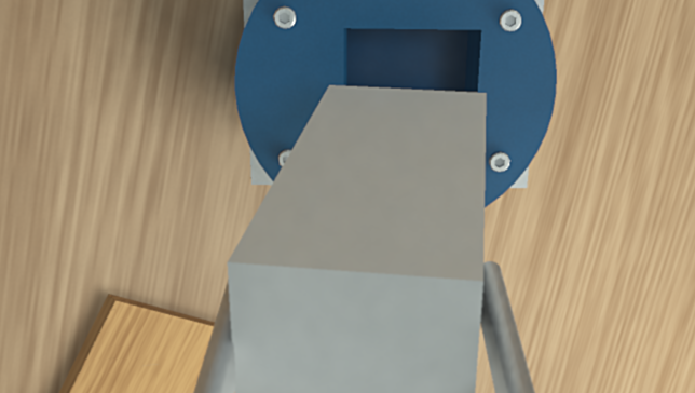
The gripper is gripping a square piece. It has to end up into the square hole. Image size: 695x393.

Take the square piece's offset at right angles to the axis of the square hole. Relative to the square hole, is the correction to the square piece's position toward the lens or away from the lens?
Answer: Toward the lens
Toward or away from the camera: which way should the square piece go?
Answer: Toward the camera
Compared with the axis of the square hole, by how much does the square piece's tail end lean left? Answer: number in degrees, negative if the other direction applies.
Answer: 7
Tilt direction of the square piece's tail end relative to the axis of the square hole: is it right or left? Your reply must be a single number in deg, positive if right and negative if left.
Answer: -7
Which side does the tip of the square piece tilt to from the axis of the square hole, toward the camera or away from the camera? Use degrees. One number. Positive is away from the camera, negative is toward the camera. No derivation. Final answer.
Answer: 1
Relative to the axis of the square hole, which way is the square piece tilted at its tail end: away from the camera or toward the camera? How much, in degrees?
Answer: 1 degree toward
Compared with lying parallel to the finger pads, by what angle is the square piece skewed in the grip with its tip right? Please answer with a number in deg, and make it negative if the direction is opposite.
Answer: 7
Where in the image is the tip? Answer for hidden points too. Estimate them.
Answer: [404, 162]
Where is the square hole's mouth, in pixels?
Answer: [410, 95]
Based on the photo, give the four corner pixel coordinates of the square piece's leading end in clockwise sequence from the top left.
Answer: [329, 85], [486, 93], [476, 235], [330, 225]
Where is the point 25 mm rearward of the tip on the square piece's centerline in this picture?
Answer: [393, 208]
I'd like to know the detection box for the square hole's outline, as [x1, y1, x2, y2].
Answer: [343, 28, 481, 158]
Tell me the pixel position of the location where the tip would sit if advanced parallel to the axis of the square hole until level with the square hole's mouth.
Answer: [400, 112]
